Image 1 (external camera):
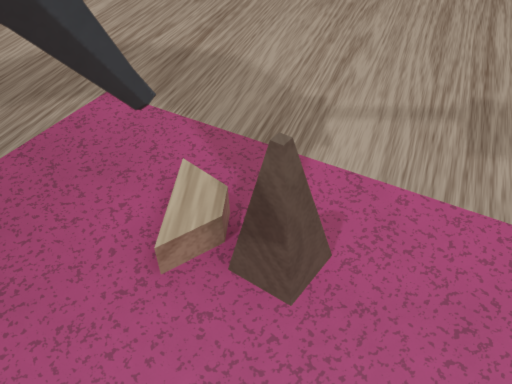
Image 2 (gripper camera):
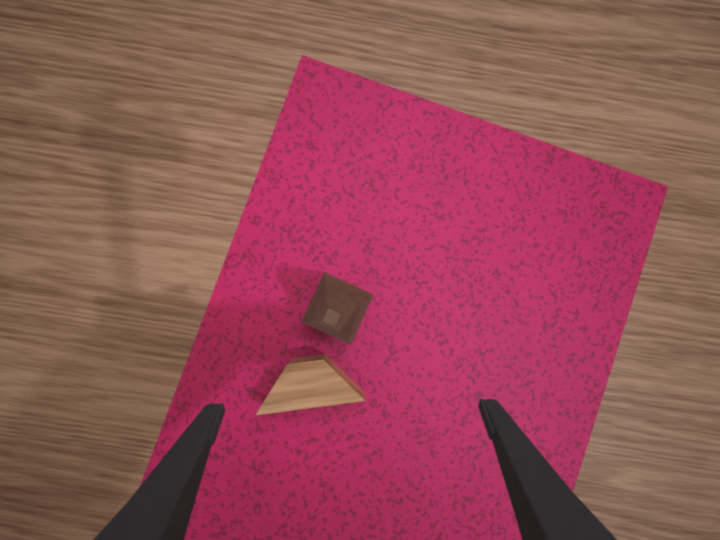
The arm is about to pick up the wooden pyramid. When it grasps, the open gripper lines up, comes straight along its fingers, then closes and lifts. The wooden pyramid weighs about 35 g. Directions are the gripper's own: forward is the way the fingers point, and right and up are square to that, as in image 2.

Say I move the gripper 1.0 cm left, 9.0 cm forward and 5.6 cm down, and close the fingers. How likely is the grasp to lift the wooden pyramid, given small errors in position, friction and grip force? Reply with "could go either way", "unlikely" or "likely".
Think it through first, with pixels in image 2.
Open fingertips: (264, 345) and (408, 344)
Their height above the table: 3.1 cm
Way in: clear.
Between the pads: nothing. They close 0.3 cm short of it.
Answer: unlikely

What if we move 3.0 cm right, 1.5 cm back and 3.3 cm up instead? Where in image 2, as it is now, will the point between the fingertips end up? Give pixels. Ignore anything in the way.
(452, 375)

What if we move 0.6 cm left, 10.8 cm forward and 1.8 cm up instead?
(341, 234)

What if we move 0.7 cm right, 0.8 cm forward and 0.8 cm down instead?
(370, 401)

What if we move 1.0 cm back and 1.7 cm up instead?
(352, 397)

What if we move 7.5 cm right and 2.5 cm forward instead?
(521, 354)

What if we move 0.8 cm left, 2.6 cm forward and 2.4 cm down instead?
(336, 390)

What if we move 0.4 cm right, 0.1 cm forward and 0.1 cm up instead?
(363, 399)
